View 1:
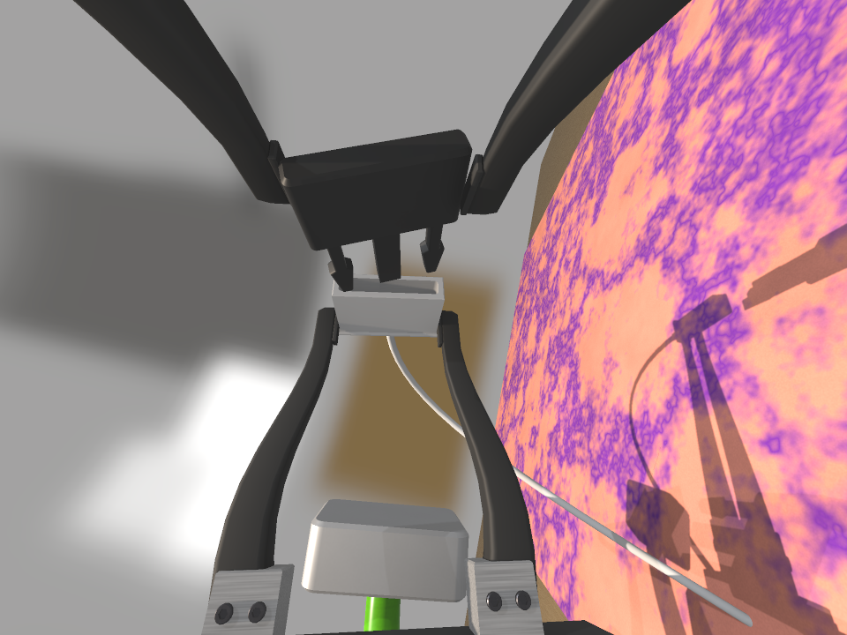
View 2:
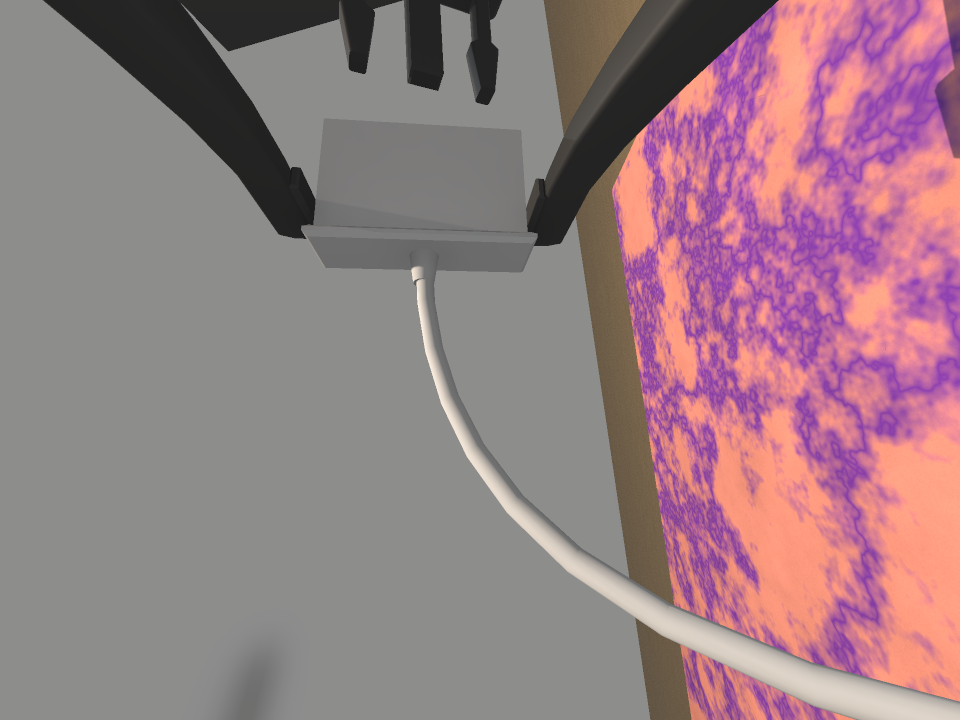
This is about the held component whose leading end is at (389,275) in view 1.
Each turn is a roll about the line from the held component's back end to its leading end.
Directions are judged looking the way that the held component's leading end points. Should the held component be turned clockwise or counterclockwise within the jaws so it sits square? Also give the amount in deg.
15° clockwise
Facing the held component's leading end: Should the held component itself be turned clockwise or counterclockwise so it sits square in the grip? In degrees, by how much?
15° counterclockwise
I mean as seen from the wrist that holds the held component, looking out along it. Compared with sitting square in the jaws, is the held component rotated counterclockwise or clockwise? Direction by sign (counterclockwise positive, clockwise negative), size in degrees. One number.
15
